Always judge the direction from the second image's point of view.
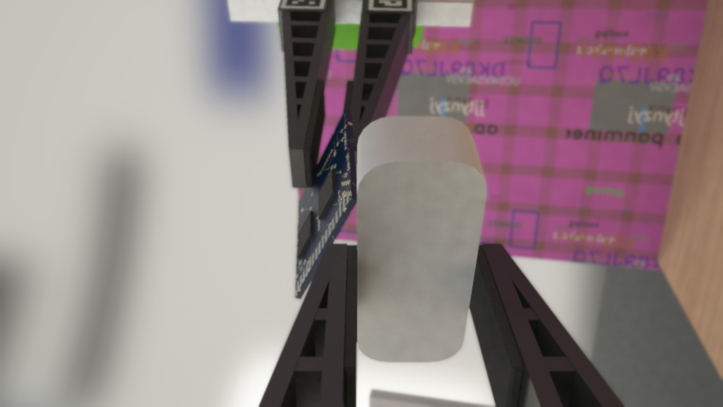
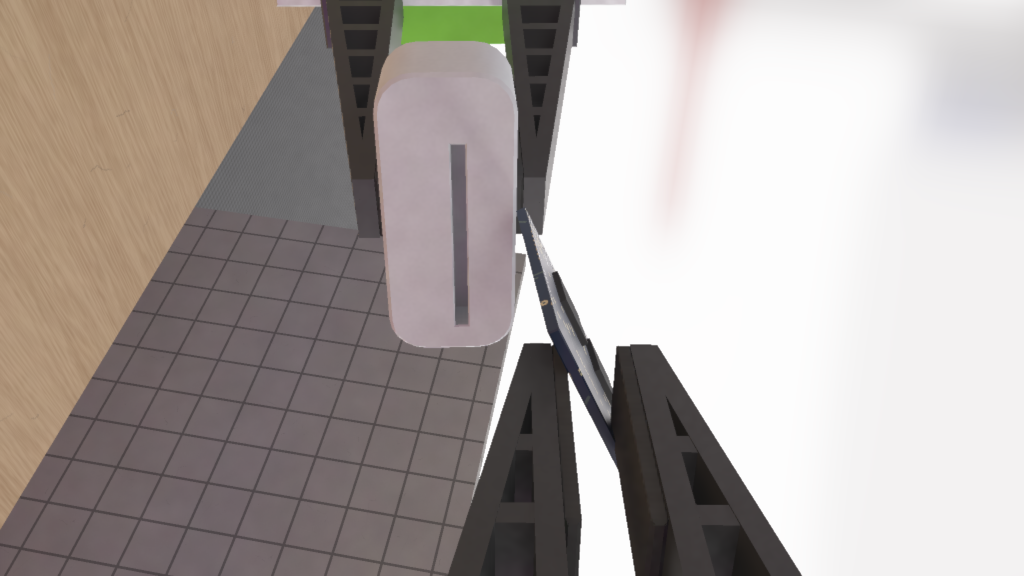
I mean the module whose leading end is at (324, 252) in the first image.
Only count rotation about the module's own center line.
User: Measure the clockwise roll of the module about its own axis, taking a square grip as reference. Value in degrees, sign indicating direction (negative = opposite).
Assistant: -24
